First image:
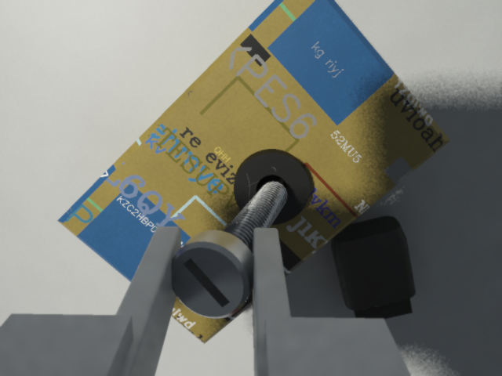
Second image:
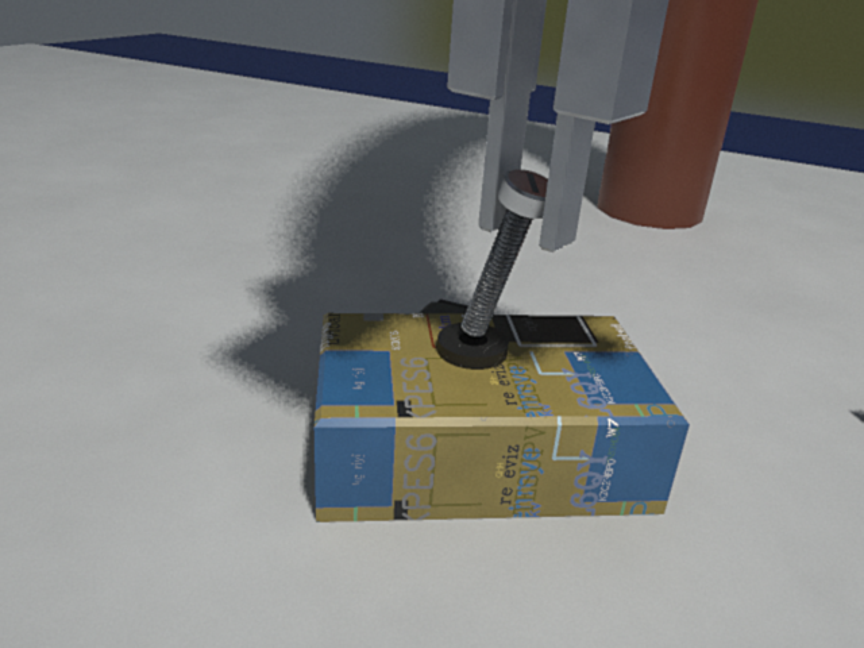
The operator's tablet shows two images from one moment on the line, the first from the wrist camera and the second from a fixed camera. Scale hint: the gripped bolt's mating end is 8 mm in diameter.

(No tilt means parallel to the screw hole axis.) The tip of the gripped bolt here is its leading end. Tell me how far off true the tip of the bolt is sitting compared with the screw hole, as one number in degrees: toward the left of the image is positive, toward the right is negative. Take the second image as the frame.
13°
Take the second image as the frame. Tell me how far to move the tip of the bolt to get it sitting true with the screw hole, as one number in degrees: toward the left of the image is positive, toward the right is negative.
-13°
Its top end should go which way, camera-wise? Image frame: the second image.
Away from the camera.
